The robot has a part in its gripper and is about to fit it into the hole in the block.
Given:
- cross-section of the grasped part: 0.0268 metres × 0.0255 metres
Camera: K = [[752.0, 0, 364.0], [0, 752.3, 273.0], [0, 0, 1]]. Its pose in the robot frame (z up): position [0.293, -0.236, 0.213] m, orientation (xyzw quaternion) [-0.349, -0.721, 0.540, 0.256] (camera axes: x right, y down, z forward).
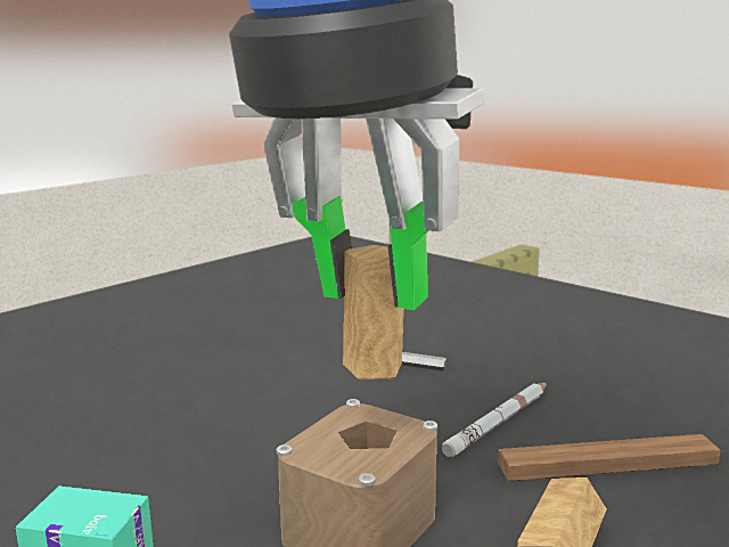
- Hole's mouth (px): (368, 435)
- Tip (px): (373, 370)
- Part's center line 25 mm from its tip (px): (374, 317)
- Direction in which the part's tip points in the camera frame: [-0.02, 0.96, 0.26]
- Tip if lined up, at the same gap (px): (367, 374)
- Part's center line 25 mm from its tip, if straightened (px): (373, 317)
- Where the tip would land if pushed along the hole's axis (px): (373, 430)
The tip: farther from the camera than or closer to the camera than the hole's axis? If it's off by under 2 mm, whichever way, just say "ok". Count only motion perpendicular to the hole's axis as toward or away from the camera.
Farther
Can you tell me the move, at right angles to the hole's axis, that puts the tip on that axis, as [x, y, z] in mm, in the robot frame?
[5.4, 0.9, 0.0]
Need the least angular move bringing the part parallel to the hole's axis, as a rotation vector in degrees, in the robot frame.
[1, 2, 0]
